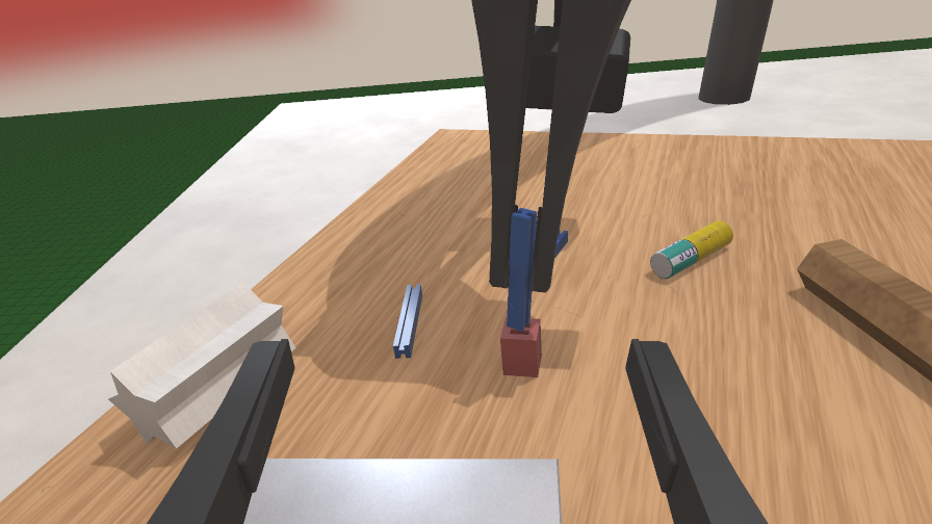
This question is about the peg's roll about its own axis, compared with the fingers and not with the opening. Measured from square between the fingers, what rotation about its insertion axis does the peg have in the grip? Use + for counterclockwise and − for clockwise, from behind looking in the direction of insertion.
-18°
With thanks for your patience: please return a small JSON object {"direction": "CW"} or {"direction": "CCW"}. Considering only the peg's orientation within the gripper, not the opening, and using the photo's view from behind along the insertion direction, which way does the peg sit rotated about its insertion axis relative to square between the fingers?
{"direction": "CW"}
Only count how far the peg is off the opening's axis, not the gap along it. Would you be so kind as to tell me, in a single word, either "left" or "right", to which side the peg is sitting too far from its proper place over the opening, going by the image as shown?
left
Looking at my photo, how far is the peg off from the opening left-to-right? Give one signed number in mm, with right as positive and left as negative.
-1 mm
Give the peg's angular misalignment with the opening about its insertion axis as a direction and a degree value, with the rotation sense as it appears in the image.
clockwise 18 deg
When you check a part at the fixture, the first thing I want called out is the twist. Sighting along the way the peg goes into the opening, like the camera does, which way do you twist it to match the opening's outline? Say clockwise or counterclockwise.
counterclockwise
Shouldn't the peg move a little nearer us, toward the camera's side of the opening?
No
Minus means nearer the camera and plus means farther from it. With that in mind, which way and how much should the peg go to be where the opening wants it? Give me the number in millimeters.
+1 mm
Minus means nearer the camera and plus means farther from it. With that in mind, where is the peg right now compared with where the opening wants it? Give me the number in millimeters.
-1 mm
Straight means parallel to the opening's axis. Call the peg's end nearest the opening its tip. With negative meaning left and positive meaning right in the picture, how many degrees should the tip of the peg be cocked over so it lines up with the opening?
5°
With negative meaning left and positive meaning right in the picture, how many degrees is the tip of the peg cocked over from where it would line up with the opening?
-5°
